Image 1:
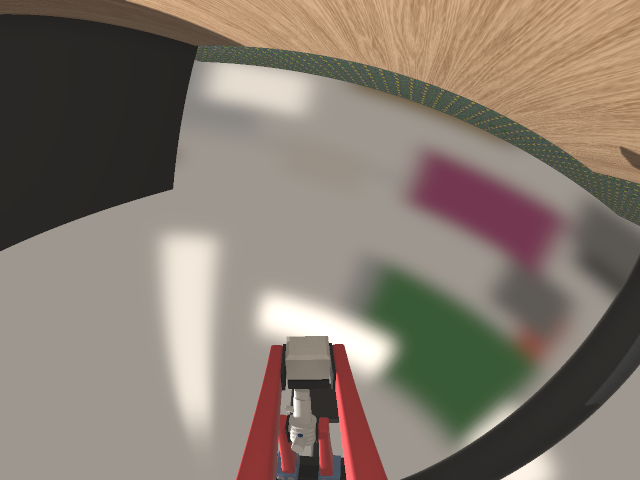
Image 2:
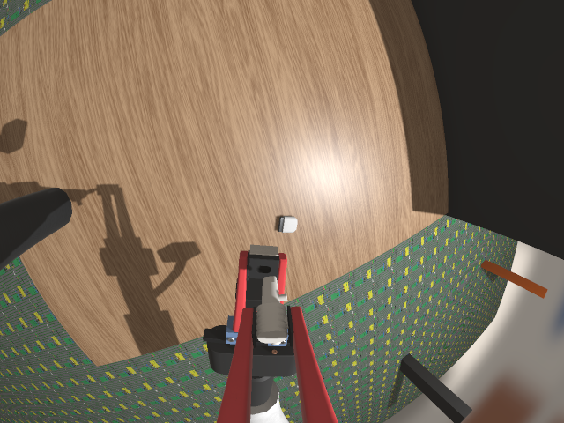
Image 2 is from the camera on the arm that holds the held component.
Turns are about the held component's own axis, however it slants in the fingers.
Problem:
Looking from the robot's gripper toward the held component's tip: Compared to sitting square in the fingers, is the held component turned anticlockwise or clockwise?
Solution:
Anticlockwise
